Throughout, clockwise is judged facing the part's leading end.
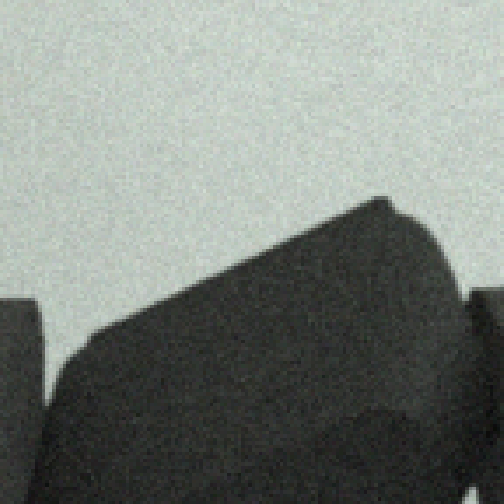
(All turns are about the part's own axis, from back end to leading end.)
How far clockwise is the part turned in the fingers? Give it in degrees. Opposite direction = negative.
+25
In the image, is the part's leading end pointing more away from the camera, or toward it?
away
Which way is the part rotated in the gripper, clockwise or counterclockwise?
clockwise
